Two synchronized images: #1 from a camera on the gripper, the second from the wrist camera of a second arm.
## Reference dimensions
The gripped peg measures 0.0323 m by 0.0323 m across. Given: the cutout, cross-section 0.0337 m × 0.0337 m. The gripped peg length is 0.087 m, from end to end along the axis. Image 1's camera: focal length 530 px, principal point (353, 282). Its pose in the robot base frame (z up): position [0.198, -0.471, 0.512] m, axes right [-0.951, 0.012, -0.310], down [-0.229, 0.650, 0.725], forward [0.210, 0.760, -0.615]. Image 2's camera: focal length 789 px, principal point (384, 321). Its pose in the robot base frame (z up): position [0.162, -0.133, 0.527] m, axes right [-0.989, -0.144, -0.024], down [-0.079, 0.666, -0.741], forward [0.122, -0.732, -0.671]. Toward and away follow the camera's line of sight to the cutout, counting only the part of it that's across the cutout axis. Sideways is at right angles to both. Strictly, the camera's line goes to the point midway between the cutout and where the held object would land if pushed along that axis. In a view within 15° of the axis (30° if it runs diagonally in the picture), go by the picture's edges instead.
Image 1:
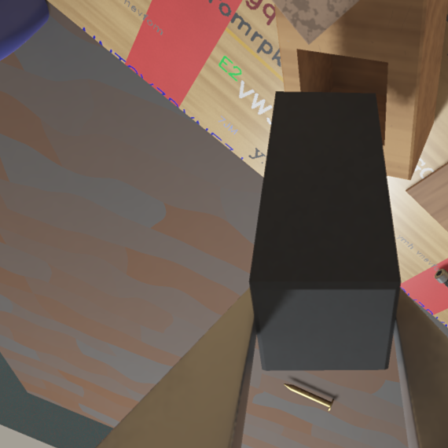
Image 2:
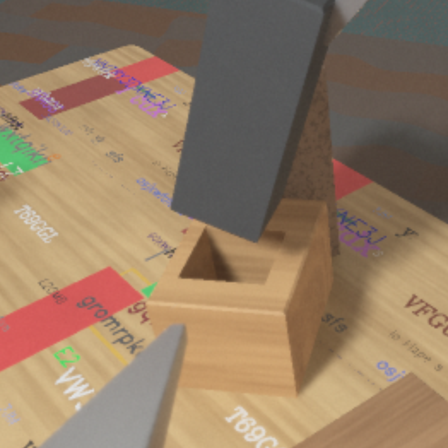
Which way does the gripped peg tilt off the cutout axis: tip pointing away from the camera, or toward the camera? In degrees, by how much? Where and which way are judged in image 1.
away, 13.1 degrees
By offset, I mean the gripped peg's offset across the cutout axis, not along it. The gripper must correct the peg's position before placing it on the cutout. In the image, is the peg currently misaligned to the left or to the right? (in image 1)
To the right
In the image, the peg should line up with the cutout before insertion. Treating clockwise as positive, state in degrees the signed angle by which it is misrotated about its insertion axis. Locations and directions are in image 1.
+2.3°
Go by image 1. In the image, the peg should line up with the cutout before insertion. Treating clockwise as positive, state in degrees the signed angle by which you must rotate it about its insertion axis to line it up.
-2.3°
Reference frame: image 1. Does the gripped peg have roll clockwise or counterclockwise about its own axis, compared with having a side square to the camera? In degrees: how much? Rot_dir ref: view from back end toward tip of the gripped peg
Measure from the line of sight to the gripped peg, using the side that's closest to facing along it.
0.0 degrees
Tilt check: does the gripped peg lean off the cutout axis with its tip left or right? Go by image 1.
left
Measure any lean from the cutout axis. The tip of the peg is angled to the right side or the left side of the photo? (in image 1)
It is angled to the left side.
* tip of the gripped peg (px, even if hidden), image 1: (325, 134)
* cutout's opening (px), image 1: (342, 99)
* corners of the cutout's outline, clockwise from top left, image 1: (296, 48), (388, 62), (384, 145), (304, 131)
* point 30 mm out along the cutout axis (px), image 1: (314, 145)
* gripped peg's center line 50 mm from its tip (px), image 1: (325, 229)
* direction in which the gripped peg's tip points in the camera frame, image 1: [-0.04, -0.72, 0.69]
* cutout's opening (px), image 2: (233, 254)
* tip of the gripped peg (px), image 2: (228, 206)
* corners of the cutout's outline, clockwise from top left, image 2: (205, 226), (286, 231), (264, 284), (177, 277)
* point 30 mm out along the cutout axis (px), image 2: (221, 187)
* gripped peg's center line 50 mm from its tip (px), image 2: (258, 84)
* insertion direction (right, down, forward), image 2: [0.02, 0.74, 0.67]
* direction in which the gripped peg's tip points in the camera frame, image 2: [-0.33, 0.70, 0.63]
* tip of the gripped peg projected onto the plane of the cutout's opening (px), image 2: (237, 255)
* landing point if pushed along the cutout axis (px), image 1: (346, 101)
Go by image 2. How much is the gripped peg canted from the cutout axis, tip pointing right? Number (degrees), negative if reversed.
-19.8
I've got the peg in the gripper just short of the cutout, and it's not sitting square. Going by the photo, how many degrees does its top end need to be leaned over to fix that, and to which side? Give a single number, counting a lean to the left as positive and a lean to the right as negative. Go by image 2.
19.8°
